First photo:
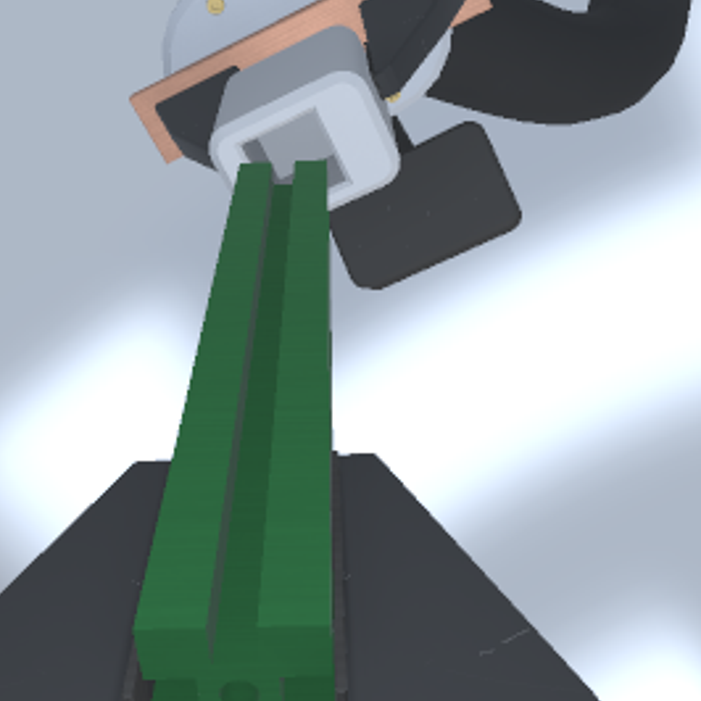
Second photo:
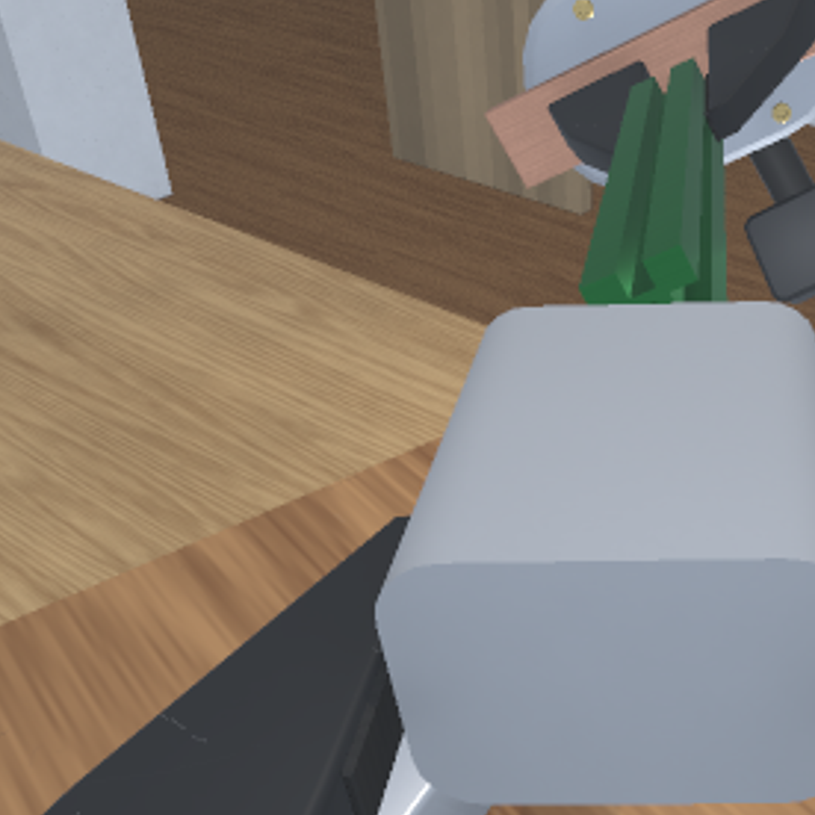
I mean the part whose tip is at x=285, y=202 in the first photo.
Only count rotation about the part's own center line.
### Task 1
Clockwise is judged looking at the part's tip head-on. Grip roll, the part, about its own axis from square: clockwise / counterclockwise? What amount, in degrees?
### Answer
0°
